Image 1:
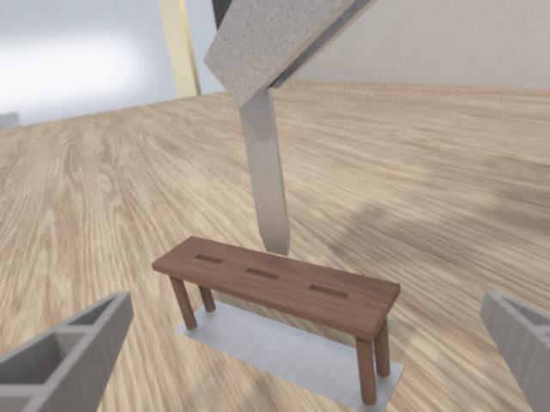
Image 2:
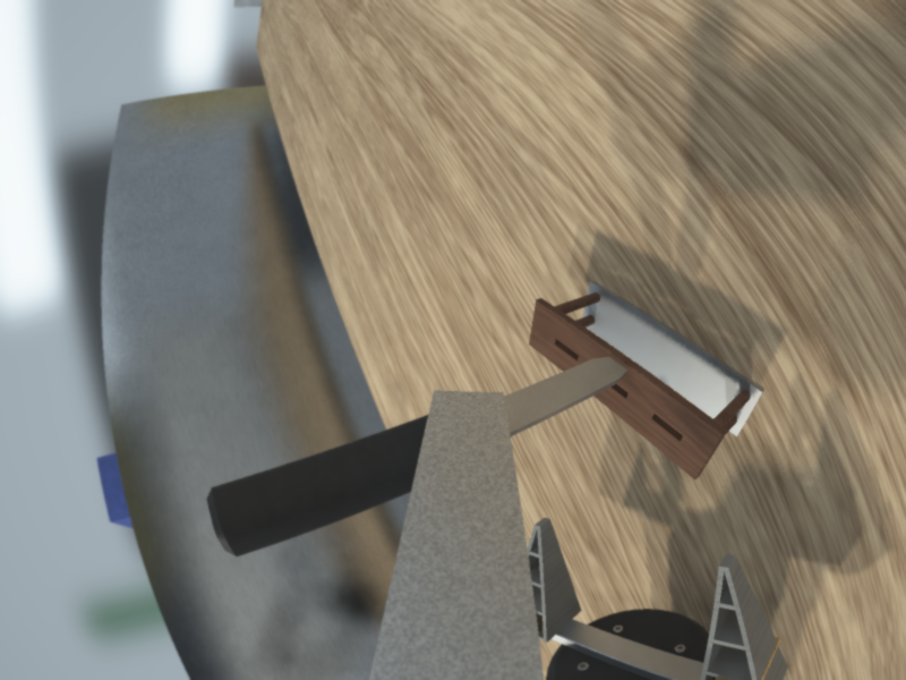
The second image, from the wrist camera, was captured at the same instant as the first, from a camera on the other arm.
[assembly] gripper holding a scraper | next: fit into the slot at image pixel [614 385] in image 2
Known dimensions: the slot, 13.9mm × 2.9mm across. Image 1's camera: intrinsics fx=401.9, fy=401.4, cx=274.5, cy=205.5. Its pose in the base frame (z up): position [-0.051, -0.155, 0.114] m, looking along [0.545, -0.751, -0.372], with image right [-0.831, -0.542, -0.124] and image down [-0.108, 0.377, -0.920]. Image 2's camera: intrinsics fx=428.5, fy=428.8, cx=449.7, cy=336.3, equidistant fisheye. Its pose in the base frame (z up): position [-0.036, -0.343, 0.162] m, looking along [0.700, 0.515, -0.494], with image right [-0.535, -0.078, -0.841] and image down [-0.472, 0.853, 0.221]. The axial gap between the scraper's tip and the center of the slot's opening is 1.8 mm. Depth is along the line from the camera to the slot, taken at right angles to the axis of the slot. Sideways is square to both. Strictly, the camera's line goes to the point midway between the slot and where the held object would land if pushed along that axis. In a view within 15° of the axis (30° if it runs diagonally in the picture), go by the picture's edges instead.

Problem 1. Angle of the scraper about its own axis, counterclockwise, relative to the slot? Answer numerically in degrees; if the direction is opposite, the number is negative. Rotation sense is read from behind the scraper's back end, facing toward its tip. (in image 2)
0
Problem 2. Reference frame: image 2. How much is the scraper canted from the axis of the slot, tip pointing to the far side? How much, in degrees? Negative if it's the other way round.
3
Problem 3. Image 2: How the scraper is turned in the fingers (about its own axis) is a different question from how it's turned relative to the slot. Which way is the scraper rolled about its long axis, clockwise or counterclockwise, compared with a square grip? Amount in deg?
0°
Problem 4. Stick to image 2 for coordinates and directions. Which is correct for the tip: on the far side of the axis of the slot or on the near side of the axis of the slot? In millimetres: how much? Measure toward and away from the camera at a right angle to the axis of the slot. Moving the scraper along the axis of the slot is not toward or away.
Near side, 9.0 mm
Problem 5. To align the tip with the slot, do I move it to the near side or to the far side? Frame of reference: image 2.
Far side
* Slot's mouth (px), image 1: (262, 273)
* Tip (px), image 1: (277, 253)
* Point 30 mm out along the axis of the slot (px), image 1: (246, 199)
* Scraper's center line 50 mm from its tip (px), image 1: (258, 123)
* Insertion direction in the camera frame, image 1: [0.16, 0.89, 0.42]
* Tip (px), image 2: (618, 364)
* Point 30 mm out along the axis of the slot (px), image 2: (559, 416)
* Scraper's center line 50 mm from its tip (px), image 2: (515, 412)
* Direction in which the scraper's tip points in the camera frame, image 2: [0.84, -0.24, 0.49]
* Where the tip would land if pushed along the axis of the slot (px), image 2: (621, 362)
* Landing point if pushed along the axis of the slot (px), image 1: (278, 257)
